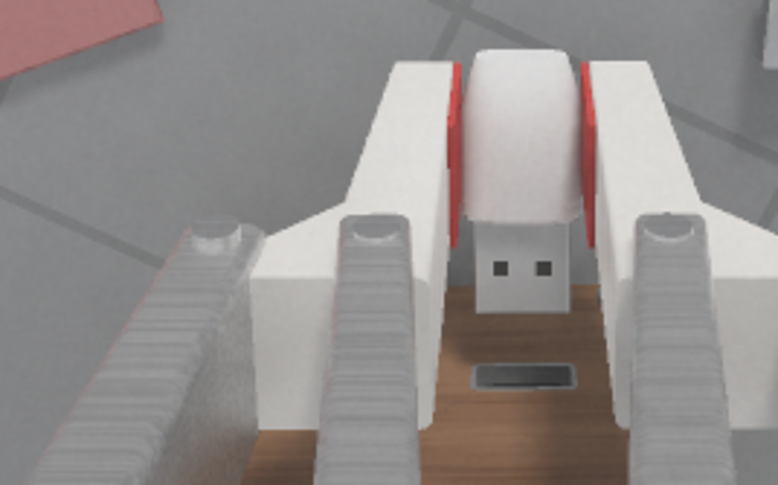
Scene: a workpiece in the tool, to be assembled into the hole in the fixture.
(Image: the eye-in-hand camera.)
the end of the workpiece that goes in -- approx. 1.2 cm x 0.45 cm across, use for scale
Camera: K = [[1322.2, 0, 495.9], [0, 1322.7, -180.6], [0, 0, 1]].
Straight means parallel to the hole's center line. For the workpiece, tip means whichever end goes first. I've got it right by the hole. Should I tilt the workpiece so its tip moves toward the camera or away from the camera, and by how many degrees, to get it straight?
Tip away from the camera, 8°
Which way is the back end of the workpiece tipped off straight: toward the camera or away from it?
The back end is tipped away from the camera.
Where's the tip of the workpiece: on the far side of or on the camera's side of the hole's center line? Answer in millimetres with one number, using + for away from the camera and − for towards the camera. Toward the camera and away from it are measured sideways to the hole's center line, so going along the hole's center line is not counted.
0
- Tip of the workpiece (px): (522, 306)
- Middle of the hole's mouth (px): (523, 376)
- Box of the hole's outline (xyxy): [475, 365, 572, 388]
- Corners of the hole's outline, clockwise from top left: (475, 367), (570, 365), (572, 386), (475, 388)
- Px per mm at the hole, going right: 7.8
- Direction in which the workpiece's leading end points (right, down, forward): [0.00, 1.00, 0.02]
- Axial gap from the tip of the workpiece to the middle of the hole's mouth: 10 mm
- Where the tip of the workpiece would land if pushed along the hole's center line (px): (522, 376)
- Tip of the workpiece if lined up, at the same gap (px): (523, 306)
